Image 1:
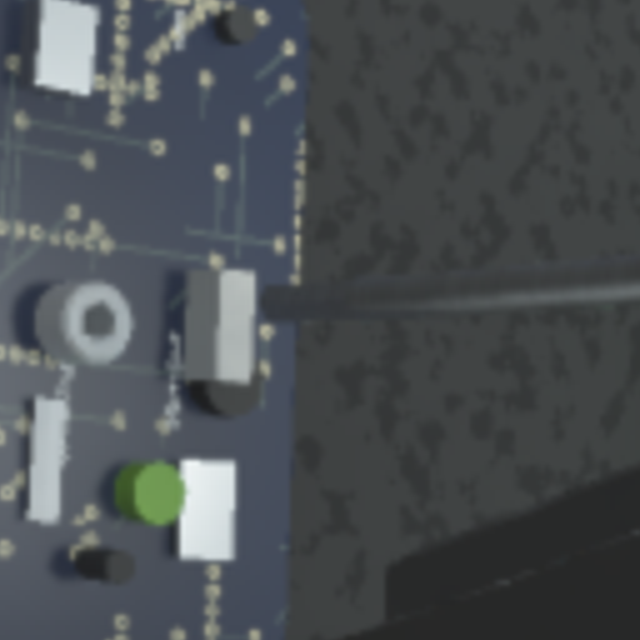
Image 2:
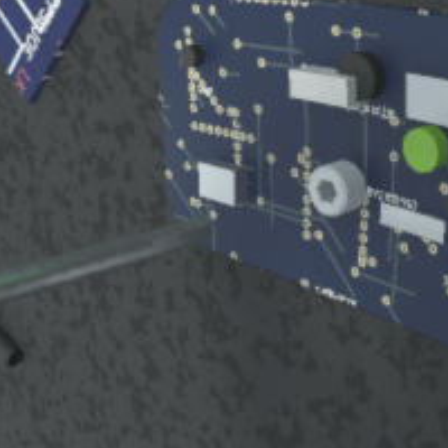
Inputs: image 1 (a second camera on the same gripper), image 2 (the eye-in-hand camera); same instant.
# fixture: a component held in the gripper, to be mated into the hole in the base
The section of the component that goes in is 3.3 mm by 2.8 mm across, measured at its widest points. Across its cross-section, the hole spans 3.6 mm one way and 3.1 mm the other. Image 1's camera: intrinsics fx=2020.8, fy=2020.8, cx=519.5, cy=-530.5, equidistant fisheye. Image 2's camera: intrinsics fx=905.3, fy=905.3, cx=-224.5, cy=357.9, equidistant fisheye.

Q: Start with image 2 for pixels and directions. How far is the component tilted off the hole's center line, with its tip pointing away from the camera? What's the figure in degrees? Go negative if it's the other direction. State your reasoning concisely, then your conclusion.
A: Tip at (204, 229)
20 mm back along its center line: (77, 265)
If it were straight, that would be at (77, 271)
The difference has a component of 1.4 px towards the camera
At about 4.8 px/mm, that's 1.4 / 4.8 = 0.3 mm
Its tail end leans asin(0.3 / 20) = 1° that way, so its tip points away from the camera
Final answer: 1

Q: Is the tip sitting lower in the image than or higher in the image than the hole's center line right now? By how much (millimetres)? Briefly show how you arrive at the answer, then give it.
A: Tip at (204, 229), hole at (326, 192)
Gap along the axis ≈ 23.5 mm
Pushed straight in, it lands at (320, 190)
Its miss has a component of 3.5 px up in the image
Scale that way ≈ 7.41 px/mm
Offset = 3.5 / 7.41 = 0.5 mm
Final answer: 0.5 mm higher

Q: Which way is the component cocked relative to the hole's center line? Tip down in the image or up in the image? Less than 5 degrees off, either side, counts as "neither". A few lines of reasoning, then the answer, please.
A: Tip at (204, 229)
20 mm back along its center line: (77, 265)
If it were straight, that would be at (77, 271)
The difference has a component of 5.3 px up in the image
At about 9.04 px/mm, that's 5.3 / 9.04 = 0.6 mm
Its tail end leans asin(0.6 / 20) = 2° that way, so its tip points down in the image
Final answer: neither

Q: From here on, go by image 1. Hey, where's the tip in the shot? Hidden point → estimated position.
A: (272, 304)

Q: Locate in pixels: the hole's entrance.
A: (100, 322)

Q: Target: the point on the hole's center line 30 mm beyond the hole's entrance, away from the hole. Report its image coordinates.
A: (326, 314)

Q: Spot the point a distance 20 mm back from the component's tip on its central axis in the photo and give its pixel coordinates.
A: (460, 293)

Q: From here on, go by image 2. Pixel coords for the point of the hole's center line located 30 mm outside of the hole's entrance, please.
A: (171, 244)

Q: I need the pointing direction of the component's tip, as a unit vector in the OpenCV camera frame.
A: [0.93, -0.27, 0.24]

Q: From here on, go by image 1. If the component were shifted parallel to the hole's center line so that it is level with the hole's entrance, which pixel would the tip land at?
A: (101, 311)
